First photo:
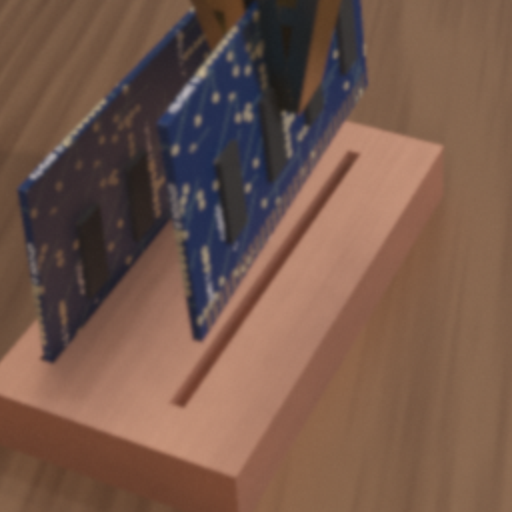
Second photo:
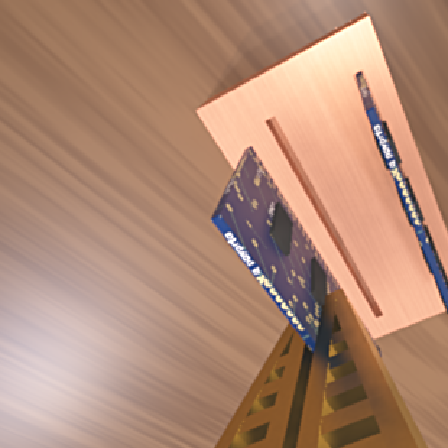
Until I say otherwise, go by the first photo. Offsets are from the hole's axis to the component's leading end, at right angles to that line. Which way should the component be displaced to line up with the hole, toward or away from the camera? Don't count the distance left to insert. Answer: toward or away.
away
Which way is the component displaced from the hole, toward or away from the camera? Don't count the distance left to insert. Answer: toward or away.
toward
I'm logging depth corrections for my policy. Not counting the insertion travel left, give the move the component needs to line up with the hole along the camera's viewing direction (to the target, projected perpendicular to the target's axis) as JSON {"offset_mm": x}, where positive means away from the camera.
{"offset_mm": 1.2}
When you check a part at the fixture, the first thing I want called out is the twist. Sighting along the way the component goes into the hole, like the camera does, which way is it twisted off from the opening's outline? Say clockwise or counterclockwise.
counterclockwise
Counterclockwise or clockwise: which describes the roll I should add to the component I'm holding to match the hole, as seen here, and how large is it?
Clockwise, 2°.
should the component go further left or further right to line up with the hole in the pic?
further left
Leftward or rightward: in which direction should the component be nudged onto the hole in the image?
Leftward
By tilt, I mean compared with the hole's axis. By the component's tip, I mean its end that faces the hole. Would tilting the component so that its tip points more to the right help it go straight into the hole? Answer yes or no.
no
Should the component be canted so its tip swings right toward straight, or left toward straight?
Left
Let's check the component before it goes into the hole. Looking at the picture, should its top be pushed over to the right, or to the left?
Right
